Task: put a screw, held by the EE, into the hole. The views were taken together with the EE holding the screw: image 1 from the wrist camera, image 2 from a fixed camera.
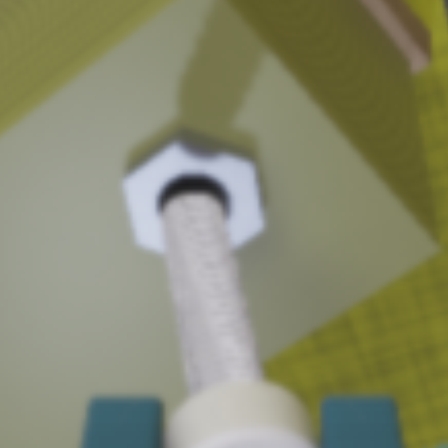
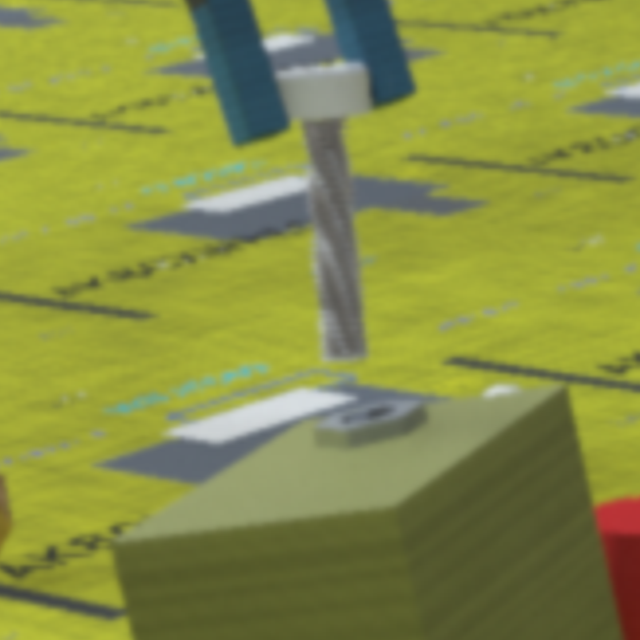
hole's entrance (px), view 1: (194, 205)
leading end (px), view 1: (192, 221)
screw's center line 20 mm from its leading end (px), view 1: (214, 324)
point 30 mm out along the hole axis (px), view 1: (187, 357)
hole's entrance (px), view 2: (368, 414)
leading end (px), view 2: (345, 358)
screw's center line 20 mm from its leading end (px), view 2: (334, 234)
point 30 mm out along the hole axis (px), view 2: (327, 232)
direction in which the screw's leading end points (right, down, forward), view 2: [0.08, 0.99, 0.13]
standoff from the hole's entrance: 9.1 mm
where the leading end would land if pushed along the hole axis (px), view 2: (358, 413)
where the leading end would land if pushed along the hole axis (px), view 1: (194, 179)
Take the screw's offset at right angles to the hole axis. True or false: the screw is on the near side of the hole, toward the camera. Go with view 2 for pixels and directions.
False
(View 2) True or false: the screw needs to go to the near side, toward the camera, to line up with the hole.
True
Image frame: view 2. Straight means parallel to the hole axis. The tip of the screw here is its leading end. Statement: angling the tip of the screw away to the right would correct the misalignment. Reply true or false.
true
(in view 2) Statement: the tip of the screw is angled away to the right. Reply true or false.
false
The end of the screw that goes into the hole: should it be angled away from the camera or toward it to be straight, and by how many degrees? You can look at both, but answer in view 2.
Away from the camera, 3°
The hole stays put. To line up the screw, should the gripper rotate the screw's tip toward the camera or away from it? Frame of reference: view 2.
Rotate the tip 3° away from the camera.
